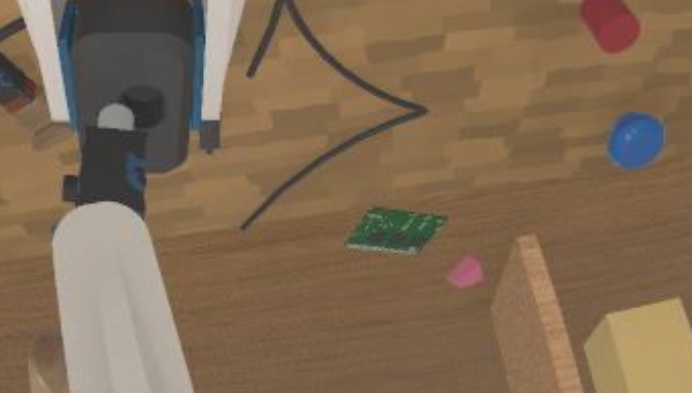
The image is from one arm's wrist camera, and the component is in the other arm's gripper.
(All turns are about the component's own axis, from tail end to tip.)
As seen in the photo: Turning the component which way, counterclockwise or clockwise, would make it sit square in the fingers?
Counterclockwise

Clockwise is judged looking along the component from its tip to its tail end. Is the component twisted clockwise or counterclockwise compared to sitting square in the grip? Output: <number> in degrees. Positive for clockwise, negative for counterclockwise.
-8

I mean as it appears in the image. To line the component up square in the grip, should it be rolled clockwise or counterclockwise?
Counterclockwise

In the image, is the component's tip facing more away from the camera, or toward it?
Away
